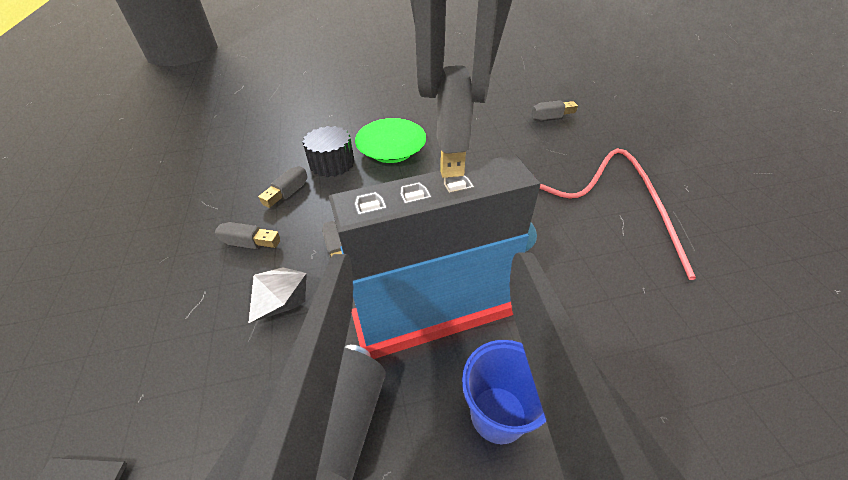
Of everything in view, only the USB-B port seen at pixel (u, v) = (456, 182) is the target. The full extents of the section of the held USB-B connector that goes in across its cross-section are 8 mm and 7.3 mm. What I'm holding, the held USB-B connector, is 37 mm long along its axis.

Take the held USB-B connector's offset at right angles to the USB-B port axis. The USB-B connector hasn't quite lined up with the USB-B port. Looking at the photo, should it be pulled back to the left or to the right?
It should be pulled back to the right.

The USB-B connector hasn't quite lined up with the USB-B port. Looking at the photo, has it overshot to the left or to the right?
It has overshot to the left.

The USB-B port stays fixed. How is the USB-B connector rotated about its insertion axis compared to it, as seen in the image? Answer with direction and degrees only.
clockwise 11 degrees

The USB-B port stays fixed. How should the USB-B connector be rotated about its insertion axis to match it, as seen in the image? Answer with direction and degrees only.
counterclockwise 11 degrees

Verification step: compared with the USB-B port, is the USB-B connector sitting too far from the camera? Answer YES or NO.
YES

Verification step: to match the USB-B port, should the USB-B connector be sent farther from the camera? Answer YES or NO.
NO
